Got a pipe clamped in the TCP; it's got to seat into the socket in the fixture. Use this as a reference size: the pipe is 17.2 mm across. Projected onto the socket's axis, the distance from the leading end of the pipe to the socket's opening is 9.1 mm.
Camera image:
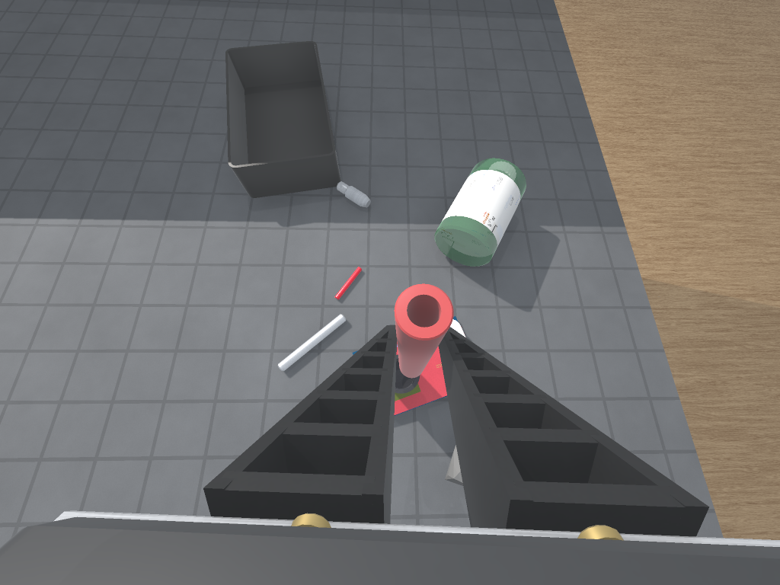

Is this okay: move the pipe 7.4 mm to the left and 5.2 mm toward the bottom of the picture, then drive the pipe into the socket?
Not yet. Tilt the pipe's tail end 3 degrees toward the bottom of the picture, pivoting on its tip. Then make that move, and push it straight in.
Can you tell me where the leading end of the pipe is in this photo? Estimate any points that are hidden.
[411, 365]
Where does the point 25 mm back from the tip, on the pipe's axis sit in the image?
[412, 360]
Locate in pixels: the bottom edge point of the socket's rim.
[401, 388]
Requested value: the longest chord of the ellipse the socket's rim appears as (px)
30
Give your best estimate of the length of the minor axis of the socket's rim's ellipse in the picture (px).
28
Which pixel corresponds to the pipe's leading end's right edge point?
[423, 365]
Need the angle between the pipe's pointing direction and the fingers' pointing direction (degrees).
39
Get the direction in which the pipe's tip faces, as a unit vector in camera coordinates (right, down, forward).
[0.04, 0.36, 0.93]
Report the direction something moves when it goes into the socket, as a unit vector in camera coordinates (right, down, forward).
[0.03, 0.31, 0.95]
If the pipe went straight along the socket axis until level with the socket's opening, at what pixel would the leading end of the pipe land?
[411, 366]
